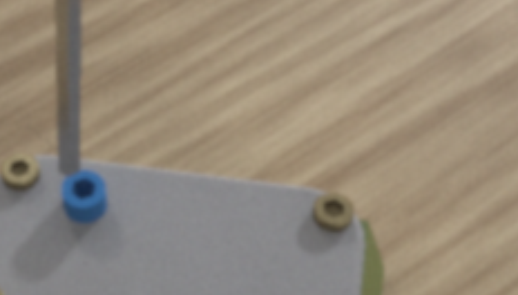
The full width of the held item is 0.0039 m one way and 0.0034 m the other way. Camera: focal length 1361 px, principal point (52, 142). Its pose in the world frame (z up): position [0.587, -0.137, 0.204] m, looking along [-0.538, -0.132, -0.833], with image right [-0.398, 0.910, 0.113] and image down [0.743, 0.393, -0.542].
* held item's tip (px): (69, 167)
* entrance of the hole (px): (83, 188)
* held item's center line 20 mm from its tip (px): (68, 97)
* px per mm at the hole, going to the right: 6.2
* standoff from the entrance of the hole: 9 mm
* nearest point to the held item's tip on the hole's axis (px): (79, 158)
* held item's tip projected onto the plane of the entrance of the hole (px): (73, 197)
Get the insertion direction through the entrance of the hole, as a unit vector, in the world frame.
[-0.04, 0.20, -0.98]
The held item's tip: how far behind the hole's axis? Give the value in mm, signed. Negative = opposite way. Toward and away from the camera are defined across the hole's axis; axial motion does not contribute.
-1
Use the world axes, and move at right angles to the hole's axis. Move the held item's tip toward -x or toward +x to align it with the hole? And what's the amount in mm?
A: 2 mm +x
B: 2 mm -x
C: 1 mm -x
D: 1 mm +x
B
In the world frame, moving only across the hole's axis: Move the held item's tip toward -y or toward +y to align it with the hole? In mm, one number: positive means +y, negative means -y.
1
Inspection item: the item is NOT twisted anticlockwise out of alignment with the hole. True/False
False
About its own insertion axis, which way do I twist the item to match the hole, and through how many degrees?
Clockwise, through 11.4 degrees.
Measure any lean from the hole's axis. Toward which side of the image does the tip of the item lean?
Left
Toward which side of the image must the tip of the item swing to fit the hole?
Right
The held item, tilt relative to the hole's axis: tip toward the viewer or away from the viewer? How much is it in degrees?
5.1 degrees away
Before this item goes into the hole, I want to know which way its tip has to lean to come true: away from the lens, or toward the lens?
Toward the lens
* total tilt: 6.3 degrees
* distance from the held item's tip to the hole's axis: 2 mm
